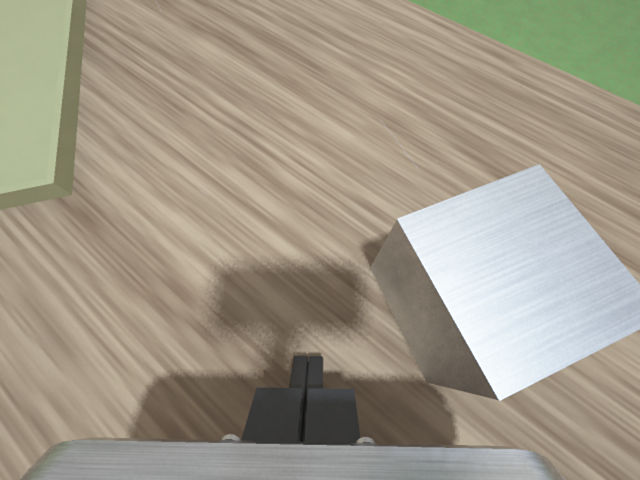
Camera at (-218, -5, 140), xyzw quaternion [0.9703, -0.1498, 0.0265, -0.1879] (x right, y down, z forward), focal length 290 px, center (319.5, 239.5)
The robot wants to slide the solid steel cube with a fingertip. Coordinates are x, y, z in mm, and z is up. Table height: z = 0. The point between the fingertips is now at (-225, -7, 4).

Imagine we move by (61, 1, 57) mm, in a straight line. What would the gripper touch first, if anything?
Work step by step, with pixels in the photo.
Path of the gripper's tip: (308, 365) to (512, 294)
Height above the table: 4 mm to 61 mm
After 45 mm, a finger hits the solid steel cube at (476, 357).
Answer: The solid steel cube
